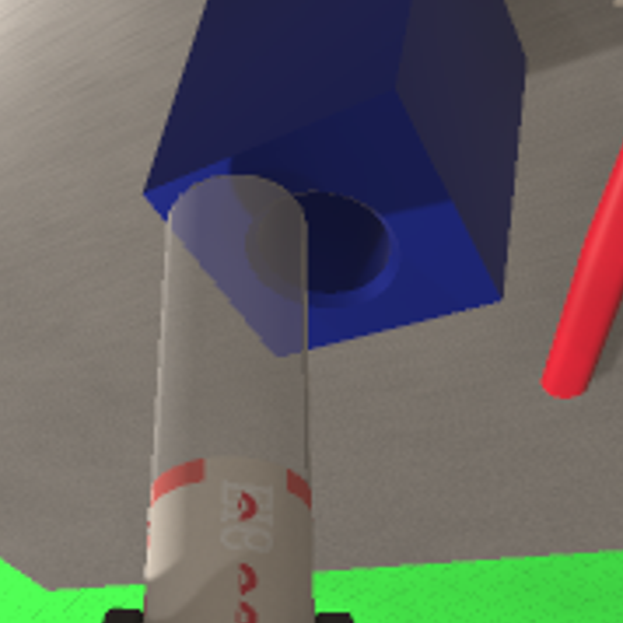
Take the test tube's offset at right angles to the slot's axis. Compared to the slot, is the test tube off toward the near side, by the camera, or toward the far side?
Toward the near side, 9.4 mm.
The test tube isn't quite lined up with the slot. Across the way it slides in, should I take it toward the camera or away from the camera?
away
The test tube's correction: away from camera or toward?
Away from the camera.
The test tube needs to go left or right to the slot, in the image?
Right
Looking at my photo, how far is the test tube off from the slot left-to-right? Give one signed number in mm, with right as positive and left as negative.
-15.8 mm
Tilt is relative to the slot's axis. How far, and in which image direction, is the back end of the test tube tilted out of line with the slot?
11° to the right
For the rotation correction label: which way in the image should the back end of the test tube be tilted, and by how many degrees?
Left, 11°
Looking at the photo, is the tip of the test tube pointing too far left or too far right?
It's pointing too far left.
